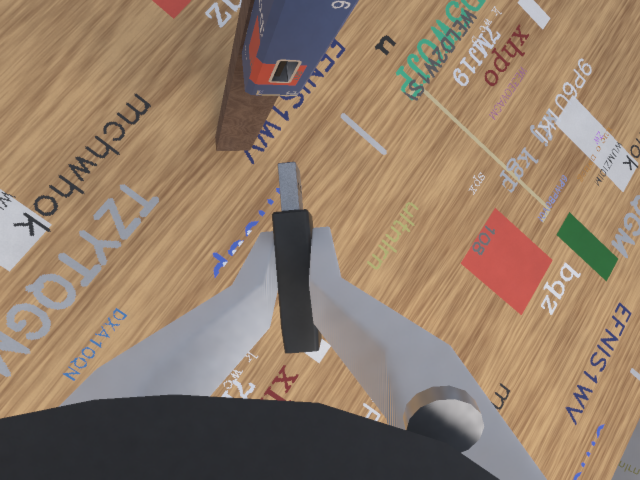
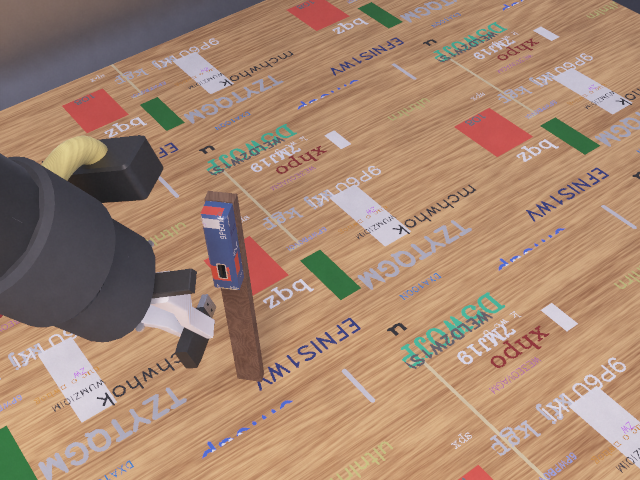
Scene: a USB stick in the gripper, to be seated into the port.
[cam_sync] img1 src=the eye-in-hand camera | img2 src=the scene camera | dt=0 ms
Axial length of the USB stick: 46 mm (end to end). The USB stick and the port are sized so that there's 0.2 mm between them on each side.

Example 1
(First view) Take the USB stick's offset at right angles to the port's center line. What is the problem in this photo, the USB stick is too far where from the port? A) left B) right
A

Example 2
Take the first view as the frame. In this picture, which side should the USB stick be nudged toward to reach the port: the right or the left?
It should be nudged toward the right.

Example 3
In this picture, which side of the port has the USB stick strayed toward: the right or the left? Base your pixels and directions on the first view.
It has strayed toward the left.
